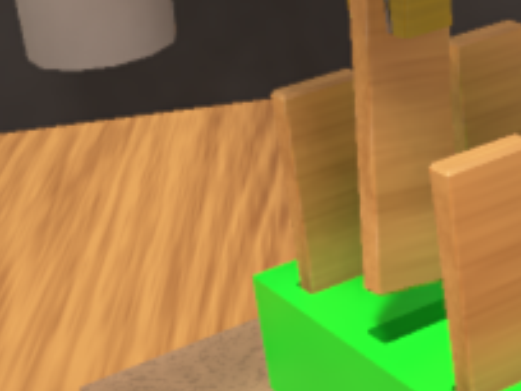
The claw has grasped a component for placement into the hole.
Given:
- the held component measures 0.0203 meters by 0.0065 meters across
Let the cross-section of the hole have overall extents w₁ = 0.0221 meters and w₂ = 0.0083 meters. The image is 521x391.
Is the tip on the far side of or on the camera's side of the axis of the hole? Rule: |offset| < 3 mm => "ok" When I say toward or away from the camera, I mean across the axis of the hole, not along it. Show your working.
Tip at (411, 284), hole at (418, 319)
Gap along the axis ≈ 8.0 mm
Pushed straight in, it lands at (416, 317)
Its miss has a component of 2.0 px away from the camera
Scale that way ≈ 2.22 px/mm
Offset = 2.0 / 2.22 = 0.9 mm
=> ok
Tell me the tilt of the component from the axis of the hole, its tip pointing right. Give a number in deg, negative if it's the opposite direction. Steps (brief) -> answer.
Tip at (411, 284)
50 mm back along its center line: (401, 50)
If it were straight, that would be at (383, 59)
The difference has a component of 19.9 px right
At about 4.94 px/mm, that's 19.9 / 4.94 = 4.0 mm
Its rear end leans asin(4.0 / 50) = 5° that way, so its tip points left
=> -5
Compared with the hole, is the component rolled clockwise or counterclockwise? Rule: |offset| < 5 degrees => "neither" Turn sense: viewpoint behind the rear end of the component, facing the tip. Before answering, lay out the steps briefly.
Across its tip, its midline runs from (374, 293) to (447, 274)
Matched to the hole, that would run from (374, 293) to (448, 275)
So it's rolled about 1° counterclockwise
=> neither
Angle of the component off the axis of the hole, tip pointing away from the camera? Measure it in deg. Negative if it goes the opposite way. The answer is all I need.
-8
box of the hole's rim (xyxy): [364, 295, 472, 345]
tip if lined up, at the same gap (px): (414, 285)
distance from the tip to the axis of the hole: 1.0 mm
